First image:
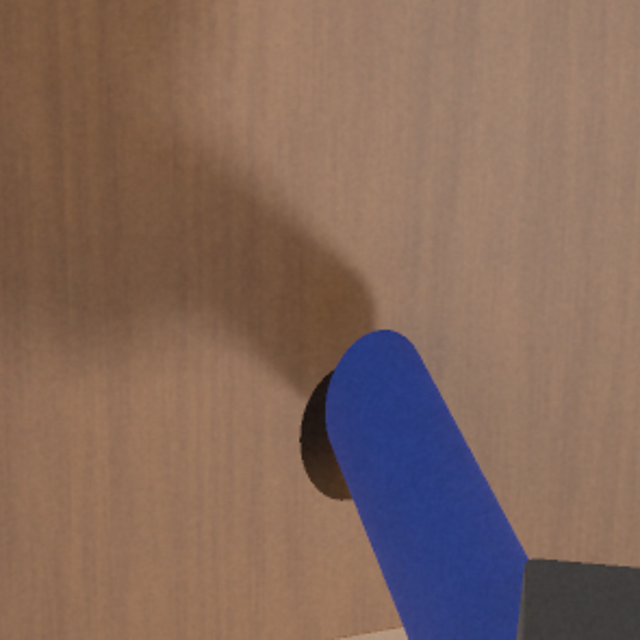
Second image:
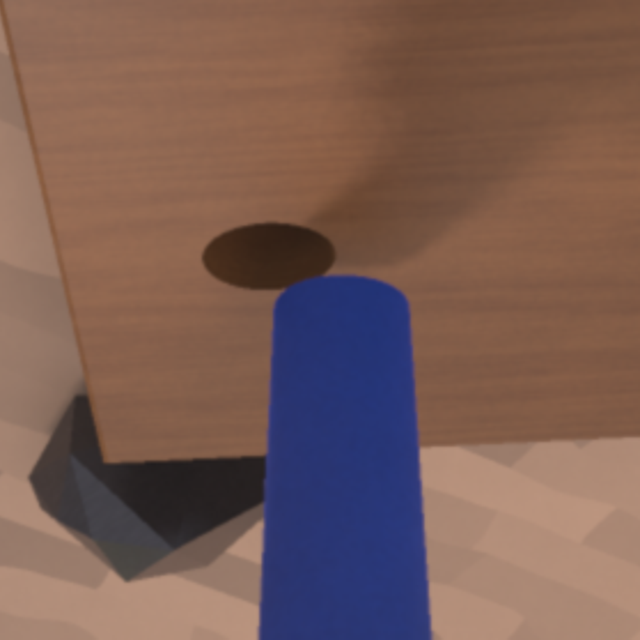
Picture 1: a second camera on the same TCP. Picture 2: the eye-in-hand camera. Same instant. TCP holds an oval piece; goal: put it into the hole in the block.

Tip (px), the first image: (376, 401)
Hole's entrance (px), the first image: (350, 432)
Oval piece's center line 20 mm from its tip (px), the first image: (434, 528)
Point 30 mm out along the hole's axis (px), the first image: (435, 626)
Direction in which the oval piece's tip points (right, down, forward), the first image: [-0.33, -0.28, 0.90]
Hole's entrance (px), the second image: (269, 257)
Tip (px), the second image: (341, 308)
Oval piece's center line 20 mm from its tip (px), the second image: (343, 457)
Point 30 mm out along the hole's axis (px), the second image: (258, 474)
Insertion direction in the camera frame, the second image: [0.00, -0.57, 0.82]
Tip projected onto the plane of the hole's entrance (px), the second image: (340, 255)
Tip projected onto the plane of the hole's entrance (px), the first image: (355, 358)
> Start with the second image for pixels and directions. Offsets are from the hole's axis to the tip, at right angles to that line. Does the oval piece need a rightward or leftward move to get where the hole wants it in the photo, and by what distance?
Leftward, 8 mm
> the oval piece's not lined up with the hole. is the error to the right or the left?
to the right
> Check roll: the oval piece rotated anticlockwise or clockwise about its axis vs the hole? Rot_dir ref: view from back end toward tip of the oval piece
Clockwise
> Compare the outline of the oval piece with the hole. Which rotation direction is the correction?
Counterclockwise
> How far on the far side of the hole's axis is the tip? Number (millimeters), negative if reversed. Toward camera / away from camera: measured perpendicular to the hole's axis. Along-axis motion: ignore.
0
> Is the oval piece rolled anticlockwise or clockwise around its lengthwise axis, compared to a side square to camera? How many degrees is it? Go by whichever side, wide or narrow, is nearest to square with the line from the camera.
0.1° anticlockwise
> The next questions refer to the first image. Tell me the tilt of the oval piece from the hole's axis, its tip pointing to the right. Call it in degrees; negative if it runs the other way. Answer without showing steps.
0.5
